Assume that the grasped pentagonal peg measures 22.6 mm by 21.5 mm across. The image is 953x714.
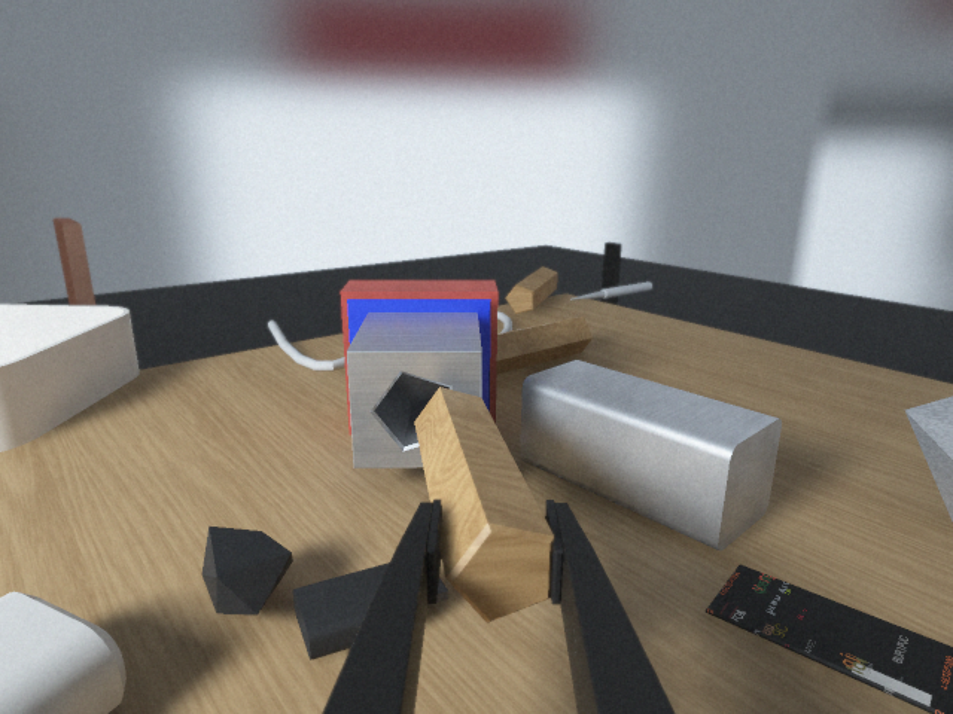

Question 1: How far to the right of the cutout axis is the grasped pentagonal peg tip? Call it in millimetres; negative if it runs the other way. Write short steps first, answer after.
Tip at [451, 418], cutout at [415, 411]
Gap along the axis ≈ 7.4 mm
Pushed straight in, it lands at [451, 409]
Its miss has a component of 35.2 px to the right
Scale that way ≈ 3.02 px/mm
Offset = 35.2 / 3.02 = 11.7 mm
Answer: +11.7
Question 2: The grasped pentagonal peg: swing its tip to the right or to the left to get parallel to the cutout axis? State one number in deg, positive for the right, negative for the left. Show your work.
Tip at [451, 418]
50 mm back along its center line: [476, 490]
If it were straight, that would be at [448, 498]
The difference has a component of 26.8 px to the right
At about 4.03 px/mm, that's 26.8 / 4.03 = 6.7 mm
Its tail end leans asin(6.7 / 50) = 8° that way, so its tip points to the left
Answer: +8
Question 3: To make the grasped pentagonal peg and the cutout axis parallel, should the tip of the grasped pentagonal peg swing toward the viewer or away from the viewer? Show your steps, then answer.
Tip at [451, 418]
50 mm back along its center line: [476, 490]
If it were straight, that would be at [448, 498]
The difference has a component of 9.1 px toward the viewer
At about 3.58 px/mm, that's 9.1 / 3.58 = 2.5 mm
Its tail end leans asin(2.5 / 50) = 3° that way, so its tip points away from the viewer
Answer: toward
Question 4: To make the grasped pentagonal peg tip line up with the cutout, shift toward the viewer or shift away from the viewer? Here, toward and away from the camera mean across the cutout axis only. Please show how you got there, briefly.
Tip at [451, 418], cutout at [415, 411]
Gap along the axis ≈ 7.4 mm
Pushed straight in, it lands at [451, 409]
Its miss has a component of 5.2 px toward the viewer
Scale that way ≈ 2.79 px/mm
Offset = 5.2 / 2.79 = 1.9 mm
Answer: away
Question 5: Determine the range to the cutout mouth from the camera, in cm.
21.6 cm
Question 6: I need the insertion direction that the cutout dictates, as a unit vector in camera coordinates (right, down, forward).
[-0.04, -0.31, 0.95]
